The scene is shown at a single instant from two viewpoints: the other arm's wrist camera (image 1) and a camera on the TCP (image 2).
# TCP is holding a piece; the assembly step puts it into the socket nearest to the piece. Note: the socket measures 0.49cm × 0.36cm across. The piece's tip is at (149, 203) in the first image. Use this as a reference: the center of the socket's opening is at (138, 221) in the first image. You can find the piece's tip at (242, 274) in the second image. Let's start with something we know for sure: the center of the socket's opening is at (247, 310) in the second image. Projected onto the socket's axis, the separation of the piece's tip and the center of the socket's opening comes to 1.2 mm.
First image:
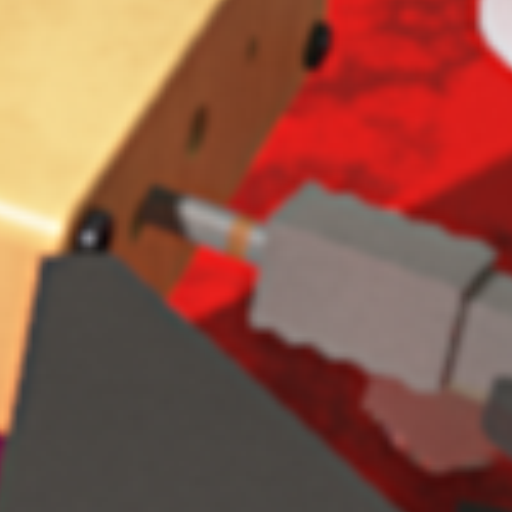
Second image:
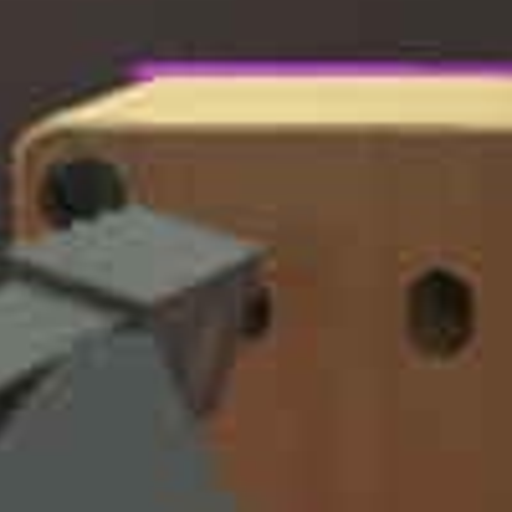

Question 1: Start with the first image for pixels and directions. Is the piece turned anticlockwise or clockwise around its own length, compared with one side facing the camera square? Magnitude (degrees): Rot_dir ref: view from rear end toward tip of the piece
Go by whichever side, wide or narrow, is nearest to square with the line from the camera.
Can't tell exactly from this view: probably between 14 degrees anticlockwise and 69 degrees anticlockwise. I'd look again from closer, or from another side.
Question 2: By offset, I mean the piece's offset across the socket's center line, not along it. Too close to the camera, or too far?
Too close.
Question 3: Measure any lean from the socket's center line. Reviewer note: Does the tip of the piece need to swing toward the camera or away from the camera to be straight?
The tip needs to swing 5° toward the camera.
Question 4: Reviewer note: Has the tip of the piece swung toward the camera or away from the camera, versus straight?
The tip has swung 5° away from the camera.
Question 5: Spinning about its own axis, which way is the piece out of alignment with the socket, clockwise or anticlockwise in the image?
It's out clockwise.
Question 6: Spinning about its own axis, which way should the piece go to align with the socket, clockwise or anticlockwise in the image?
It should go anticlockwise.
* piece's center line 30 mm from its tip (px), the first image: (425, 307)
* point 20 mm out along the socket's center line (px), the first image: (322, 284)
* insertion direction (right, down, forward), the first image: [-0.91, -0.32, 0.27]
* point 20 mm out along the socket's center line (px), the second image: (177, 379)
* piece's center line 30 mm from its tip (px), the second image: (84, 355)
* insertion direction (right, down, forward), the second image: [0.08, -0.26, 0.96]
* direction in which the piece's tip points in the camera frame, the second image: [0.17, -0.21, 0.96]
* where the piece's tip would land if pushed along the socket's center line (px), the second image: (245, 271)
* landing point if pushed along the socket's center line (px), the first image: (138, 199)
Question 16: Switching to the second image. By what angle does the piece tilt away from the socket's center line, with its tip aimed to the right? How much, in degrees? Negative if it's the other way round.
5
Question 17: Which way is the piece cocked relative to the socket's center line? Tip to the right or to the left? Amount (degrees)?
right, 5 degrees
